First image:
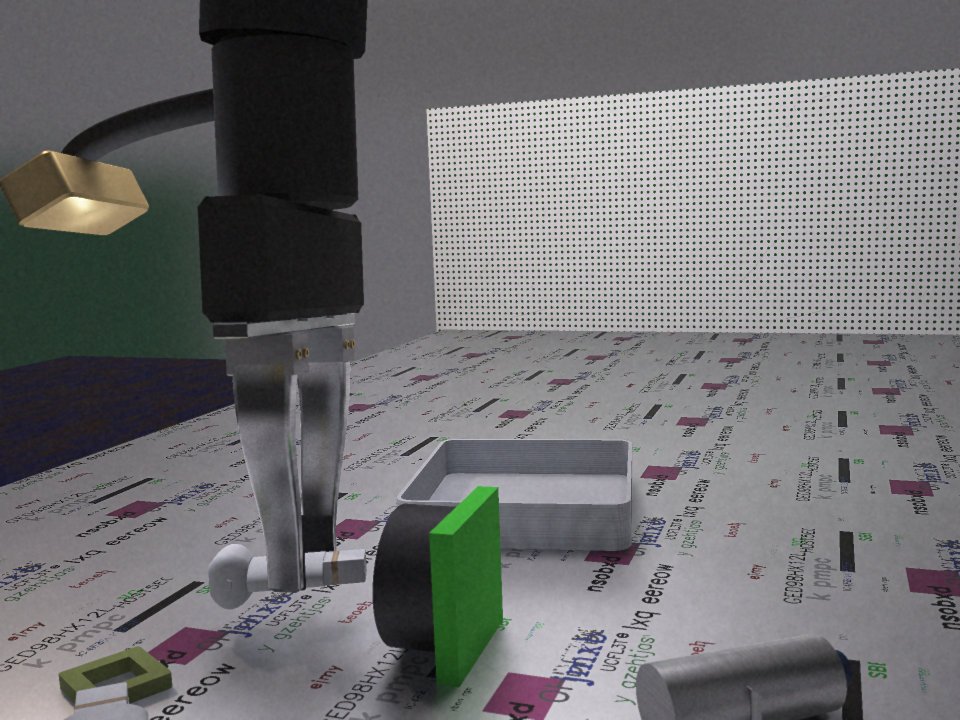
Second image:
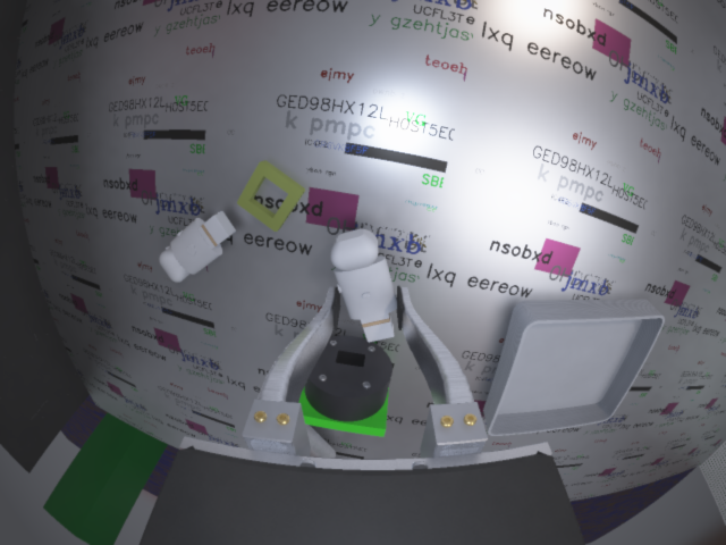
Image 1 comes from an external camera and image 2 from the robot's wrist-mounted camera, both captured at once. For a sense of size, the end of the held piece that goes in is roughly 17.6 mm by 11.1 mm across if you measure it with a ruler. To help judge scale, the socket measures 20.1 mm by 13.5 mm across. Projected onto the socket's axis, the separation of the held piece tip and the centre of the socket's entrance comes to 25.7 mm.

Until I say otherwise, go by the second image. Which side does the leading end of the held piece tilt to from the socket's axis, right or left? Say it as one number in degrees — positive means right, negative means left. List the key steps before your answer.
Leading end at (381, 334)
50 mm back along its center line: (360, 267)
If it were straight, that would be at (392, 266)
The difference has a component of 32.2 px left
At about 1.72 px/mm, that's 32.2 / 1.72 = 18.7 mm
Its tail end leans asin(18.7 / 50) = 22° that way, so its leading end points right
Final answer: 22
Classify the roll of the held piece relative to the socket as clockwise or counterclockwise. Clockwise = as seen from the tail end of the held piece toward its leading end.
Counterclockwise
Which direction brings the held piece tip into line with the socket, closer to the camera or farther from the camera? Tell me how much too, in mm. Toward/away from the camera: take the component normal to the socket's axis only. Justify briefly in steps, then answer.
The second image: leading end at (381, 334), socket at (350, 358)
The first image: leading end at (365, 565), socket at (402, 585)
Let g be the gap along the axis, d the offset away from the second image's camera, and s the offset to the right in the second image
s ≈ 18.1 mm
In the second image it looks 17.7 mm out along the axis: 0.73 g + 0.68 d - 0.04 s = 17.7
In the first image it looks 18.1 mm out along the axis: 0.93 g - 0.14 d - 0.33 s = 18.1
Solving: g = 25.8 mm, d = -0.6 mm
Final answer: Farther, 0.6 mm
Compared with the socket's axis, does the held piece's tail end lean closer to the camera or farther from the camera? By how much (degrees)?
Farther, 1°
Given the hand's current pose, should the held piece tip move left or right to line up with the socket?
Left
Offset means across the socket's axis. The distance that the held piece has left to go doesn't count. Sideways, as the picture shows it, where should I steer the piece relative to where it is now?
Further left
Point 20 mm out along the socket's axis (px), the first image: (360, 581)
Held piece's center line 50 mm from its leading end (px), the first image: (257, 574)
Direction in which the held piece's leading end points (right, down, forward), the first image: [1.00, -0.07, 0.07]
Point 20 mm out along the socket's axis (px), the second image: (353, 337)
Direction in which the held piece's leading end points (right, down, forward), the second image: [0.26, 0.88, 0.39]
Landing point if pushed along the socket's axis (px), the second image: (375, 362)
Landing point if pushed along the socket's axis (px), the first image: (416, 569)
